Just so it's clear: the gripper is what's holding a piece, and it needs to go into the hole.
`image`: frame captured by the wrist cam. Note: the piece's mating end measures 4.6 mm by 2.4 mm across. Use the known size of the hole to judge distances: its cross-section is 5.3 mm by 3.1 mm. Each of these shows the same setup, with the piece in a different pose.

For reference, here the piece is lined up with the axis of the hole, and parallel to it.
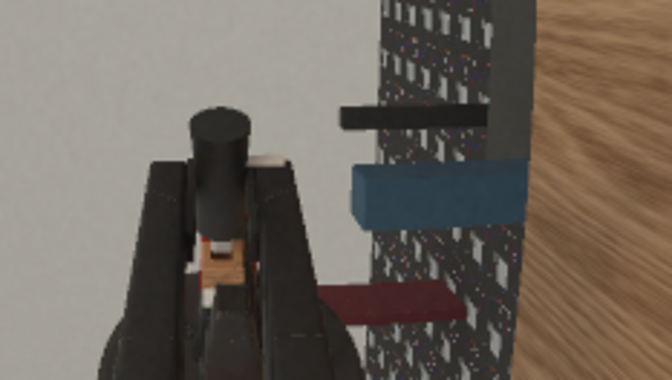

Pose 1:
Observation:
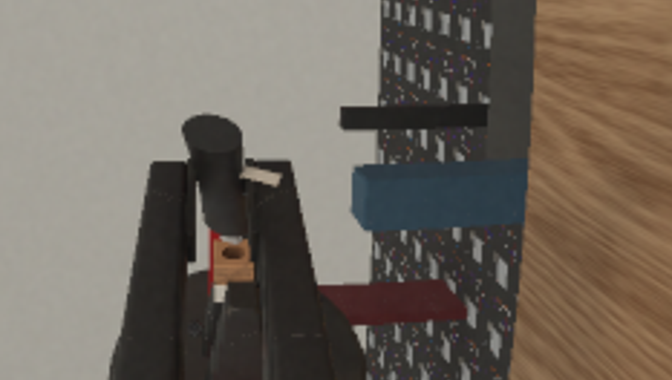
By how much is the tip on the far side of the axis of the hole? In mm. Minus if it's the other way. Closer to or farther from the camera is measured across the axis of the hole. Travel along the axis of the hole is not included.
-2
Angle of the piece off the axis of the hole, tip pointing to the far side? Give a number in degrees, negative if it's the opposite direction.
+5
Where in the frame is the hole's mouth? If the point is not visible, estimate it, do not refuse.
(233, 252)
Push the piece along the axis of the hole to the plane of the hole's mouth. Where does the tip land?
(231, 260)

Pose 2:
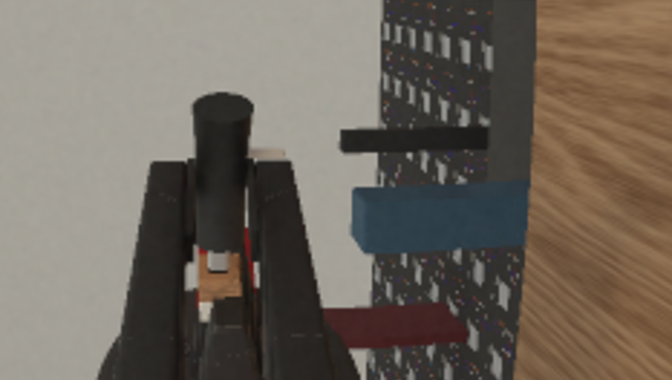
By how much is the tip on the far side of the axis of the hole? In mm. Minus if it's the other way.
-2
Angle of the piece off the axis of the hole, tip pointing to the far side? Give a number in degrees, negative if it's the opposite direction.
-8
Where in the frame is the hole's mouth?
(219, 267)
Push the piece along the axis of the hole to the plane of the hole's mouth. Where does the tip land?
(218, 274)

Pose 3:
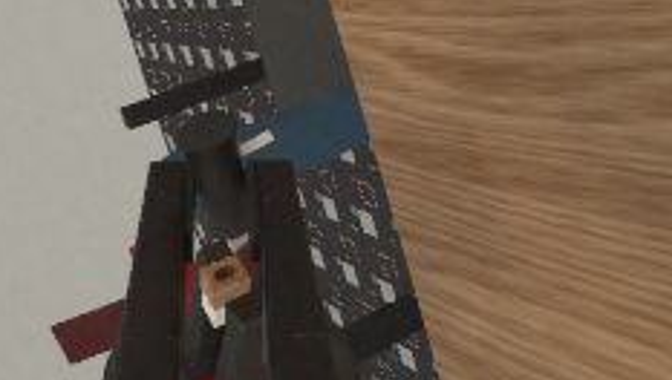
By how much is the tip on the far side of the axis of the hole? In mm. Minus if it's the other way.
+2
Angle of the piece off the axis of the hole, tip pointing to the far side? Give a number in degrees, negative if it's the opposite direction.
+3
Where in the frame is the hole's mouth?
(225, 273)
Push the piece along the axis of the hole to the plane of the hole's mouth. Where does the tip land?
(237, 263)

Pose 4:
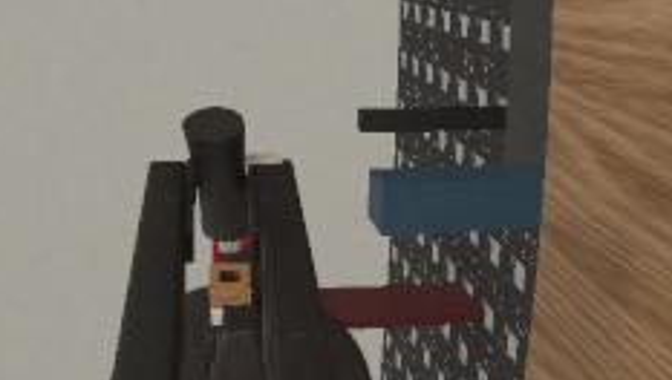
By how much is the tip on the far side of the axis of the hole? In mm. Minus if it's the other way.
+3
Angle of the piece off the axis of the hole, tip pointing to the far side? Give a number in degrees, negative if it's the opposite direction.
0
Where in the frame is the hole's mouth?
(230, 276)
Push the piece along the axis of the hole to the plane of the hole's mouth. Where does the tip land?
(230, 262)

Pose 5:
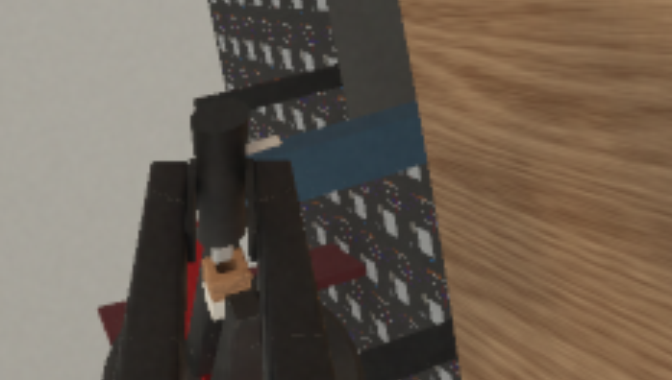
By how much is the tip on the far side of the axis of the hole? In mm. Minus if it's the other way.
-1
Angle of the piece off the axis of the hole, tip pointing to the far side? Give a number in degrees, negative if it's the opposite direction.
-5
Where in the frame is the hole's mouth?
(226, 266)
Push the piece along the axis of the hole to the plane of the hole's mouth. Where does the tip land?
(222, 271)
